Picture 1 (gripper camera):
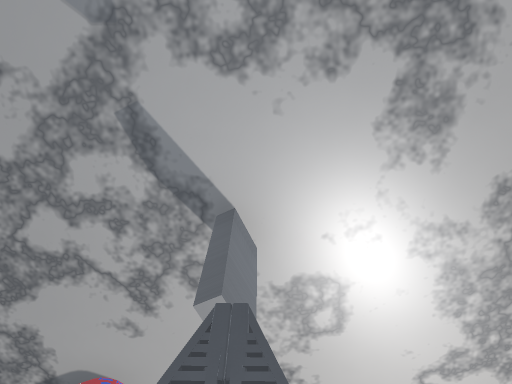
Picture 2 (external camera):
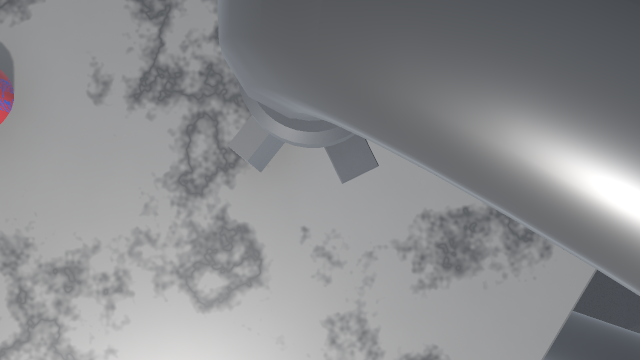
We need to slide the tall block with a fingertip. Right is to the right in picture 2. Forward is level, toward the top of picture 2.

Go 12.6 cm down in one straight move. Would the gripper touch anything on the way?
Yes.
